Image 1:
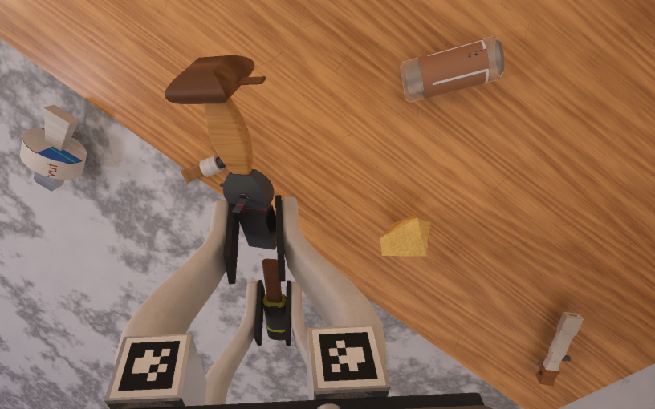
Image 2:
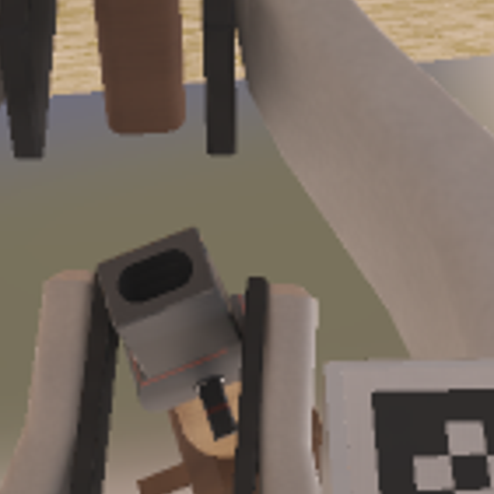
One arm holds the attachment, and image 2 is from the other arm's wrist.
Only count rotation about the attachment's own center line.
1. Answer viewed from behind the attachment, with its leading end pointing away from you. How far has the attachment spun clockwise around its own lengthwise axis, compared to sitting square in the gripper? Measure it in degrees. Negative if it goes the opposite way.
23
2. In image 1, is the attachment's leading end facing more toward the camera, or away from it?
away
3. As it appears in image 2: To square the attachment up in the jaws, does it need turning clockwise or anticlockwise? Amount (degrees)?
23 degrees clockwise
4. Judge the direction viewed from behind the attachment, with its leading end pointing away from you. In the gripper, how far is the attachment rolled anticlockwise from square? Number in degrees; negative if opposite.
-23
